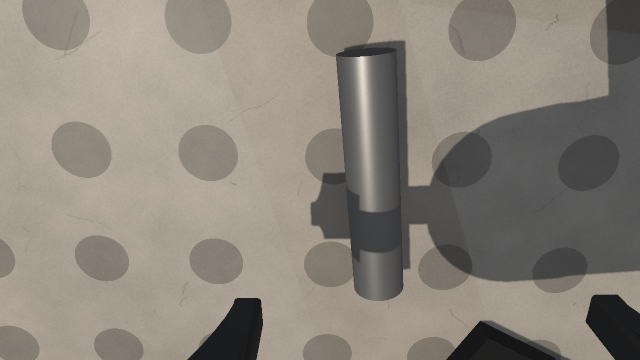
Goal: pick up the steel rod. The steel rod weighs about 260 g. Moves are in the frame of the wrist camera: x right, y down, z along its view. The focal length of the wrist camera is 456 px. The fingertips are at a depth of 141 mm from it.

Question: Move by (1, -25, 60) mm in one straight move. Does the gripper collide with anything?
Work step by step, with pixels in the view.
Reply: Path of the gripper's tip: (424, 310) to (394, 213)
Height above the table: 59 mm to -6 mm
After 60 mm, a finger hits the table at (276, 211).
Answer: Yes.
